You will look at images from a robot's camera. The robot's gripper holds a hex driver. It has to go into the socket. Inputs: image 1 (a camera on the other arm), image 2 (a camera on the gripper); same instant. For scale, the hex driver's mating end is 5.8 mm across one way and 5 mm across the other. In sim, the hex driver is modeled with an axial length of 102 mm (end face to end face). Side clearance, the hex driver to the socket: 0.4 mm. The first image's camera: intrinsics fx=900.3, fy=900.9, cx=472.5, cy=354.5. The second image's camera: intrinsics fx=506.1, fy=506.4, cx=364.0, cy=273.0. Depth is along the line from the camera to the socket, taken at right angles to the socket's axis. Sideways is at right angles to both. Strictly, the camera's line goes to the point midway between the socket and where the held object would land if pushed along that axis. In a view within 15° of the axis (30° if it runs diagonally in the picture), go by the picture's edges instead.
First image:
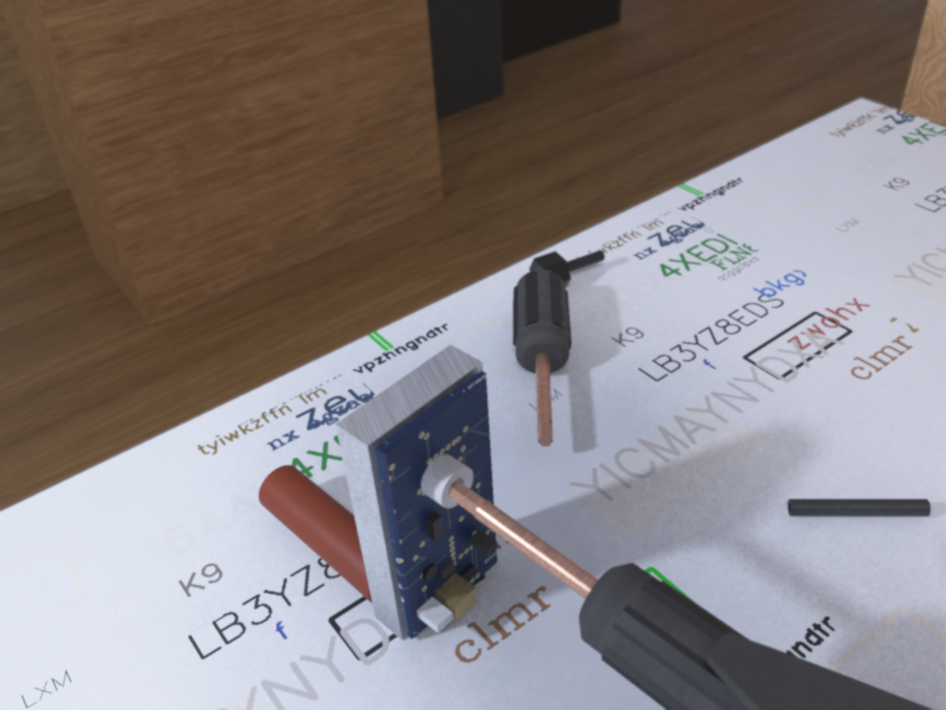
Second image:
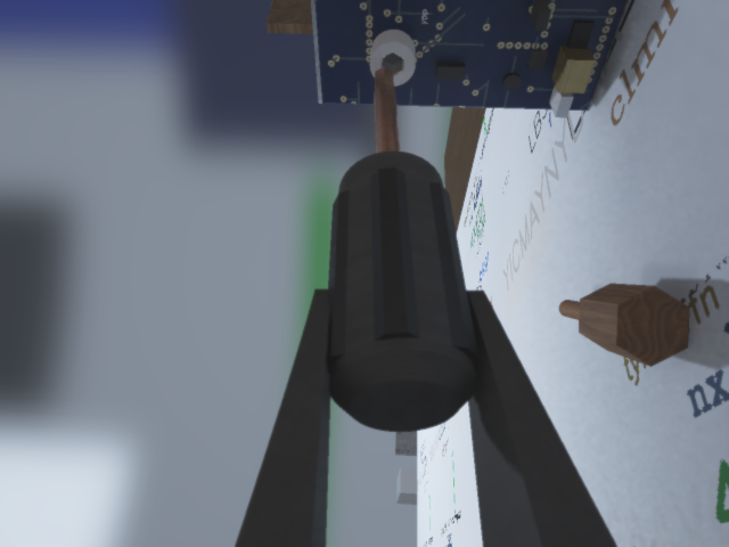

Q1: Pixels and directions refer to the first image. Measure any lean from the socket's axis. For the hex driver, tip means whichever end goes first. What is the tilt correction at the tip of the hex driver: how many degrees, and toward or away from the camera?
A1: 3° away from the camera
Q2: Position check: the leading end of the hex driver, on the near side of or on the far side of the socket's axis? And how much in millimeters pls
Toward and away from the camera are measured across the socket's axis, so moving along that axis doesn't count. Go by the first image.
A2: near side, 3.3 mm
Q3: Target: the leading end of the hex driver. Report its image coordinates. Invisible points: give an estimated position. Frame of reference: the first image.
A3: (455, 489)
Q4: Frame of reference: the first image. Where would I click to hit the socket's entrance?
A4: (457, 487)
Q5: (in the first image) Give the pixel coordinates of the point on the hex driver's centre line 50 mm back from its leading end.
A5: (601, 596)
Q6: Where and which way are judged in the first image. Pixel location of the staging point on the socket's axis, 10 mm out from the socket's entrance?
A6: (483, 505)
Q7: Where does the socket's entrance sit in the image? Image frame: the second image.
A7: (392, 64)
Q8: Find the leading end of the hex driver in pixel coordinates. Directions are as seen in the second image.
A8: (383, 75)
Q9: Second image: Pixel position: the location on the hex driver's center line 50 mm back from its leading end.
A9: (390, 188)
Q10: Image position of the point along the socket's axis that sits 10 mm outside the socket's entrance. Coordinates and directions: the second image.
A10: (391, 82)
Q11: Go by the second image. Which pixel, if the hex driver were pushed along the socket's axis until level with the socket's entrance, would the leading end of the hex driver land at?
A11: (383, 73)
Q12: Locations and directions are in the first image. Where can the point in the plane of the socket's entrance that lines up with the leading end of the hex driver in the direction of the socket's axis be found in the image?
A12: (450, 487)
